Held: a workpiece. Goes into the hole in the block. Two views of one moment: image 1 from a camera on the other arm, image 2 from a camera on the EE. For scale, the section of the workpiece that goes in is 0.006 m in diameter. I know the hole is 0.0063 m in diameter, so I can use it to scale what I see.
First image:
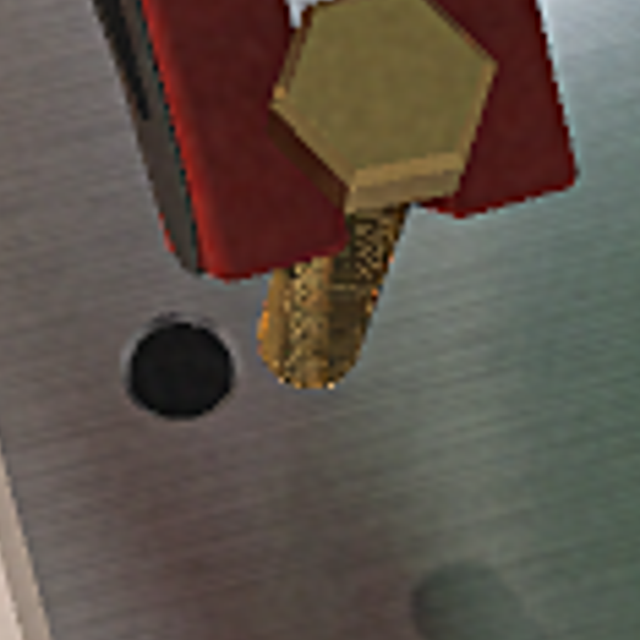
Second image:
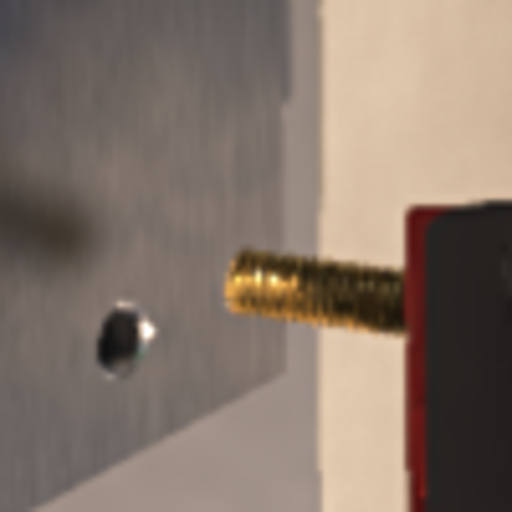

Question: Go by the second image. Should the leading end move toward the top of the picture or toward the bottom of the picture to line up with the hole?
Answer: Down
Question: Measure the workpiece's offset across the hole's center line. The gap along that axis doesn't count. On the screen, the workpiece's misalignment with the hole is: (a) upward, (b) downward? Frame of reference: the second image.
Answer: (a) upward
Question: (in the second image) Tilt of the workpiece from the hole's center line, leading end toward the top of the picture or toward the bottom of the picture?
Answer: Down
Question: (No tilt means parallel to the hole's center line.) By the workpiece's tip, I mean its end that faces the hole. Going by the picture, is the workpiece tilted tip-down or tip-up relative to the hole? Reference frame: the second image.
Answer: tip-down
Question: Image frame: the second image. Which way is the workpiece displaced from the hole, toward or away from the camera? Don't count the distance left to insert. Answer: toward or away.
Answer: away
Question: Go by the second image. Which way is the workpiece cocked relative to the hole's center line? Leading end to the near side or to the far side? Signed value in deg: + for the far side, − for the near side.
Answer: -8
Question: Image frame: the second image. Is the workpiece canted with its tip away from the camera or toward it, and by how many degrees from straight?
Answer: Tip toward the camera, 8°
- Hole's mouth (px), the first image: (181, 366)
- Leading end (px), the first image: (309, 341)
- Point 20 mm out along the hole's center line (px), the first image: (178, 202)
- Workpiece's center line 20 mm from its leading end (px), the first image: (344, 219)
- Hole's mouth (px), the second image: (123, 340)
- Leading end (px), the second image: (240, 280)
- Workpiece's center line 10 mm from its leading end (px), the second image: (344, 294)
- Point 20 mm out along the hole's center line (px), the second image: (305, 391)
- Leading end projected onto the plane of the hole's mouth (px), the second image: (156, 260)
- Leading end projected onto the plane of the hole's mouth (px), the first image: (304, 415)
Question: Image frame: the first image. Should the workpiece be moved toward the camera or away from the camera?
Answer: away from the camera
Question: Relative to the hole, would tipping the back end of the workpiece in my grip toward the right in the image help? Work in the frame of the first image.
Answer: No
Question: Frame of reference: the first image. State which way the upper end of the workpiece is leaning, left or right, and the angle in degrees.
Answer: Right, 4 degrees
